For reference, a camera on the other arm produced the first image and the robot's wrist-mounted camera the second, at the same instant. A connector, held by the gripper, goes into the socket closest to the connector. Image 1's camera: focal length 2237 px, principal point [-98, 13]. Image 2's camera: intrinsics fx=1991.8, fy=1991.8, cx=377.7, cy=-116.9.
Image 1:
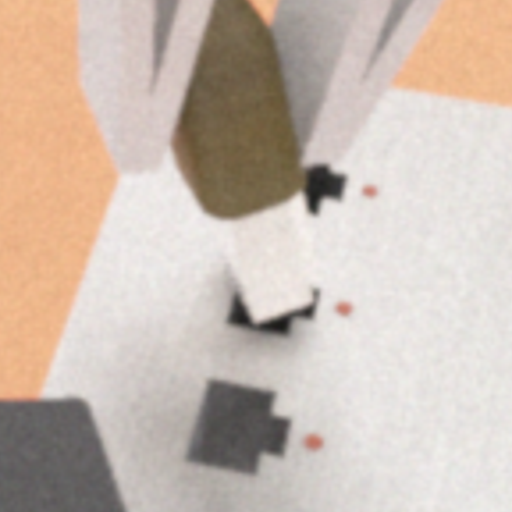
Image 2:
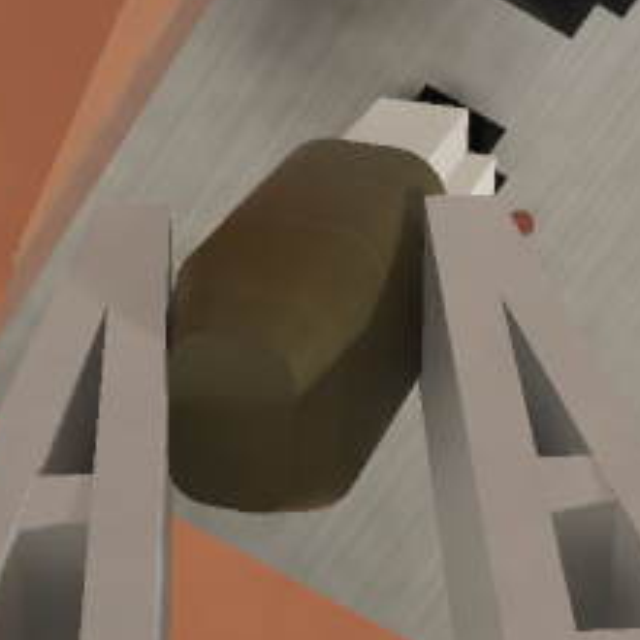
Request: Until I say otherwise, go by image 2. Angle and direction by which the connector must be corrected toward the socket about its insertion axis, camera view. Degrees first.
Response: 30° clockwise
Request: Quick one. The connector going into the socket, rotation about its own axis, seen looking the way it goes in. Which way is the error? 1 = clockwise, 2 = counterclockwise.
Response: 2
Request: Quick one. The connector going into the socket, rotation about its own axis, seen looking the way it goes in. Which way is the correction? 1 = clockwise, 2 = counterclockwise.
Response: 1
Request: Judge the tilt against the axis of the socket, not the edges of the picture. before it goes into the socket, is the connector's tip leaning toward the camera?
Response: no
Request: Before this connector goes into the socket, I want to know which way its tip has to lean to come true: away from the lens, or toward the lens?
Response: Toward the lens
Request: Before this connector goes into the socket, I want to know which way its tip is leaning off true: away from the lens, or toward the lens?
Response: Away from the lens
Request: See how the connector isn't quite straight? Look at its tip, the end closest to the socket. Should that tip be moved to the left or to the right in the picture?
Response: Left
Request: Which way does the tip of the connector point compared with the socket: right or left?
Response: Right
